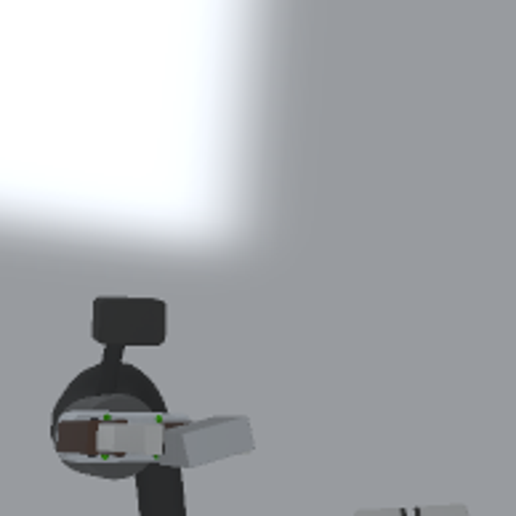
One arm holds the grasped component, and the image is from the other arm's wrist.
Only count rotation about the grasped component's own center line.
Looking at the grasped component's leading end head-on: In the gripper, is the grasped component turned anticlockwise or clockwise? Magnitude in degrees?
Anticlockwise, 16°

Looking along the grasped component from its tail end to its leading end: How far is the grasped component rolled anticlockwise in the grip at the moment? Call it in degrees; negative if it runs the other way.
-16

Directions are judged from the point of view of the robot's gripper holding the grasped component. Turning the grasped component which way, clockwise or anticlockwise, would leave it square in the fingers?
Anticlockwise
